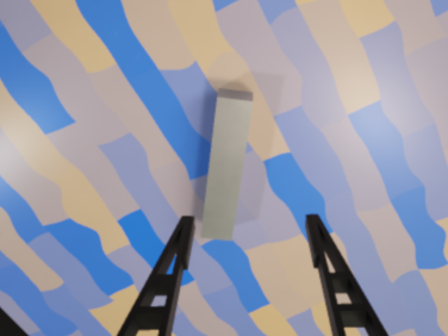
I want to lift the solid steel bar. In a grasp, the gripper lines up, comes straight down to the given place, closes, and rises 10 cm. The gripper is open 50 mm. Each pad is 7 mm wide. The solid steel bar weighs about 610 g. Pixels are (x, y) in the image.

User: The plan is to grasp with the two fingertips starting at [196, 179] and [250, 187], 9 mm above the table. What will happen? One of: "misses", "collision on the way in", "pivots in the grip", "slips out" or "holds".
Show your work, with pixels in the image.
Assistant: Way in: clear.
The fingers overlap it by 9 mm from their tips.
Width at the pads: 29 mm
Once gripped, the pads press on it head-on.
Weight: about 610 g
Center of mass: [225, 168], 17 mm horizontally from the middle of where it's gripped
The pads can hold that.
Answer: holds
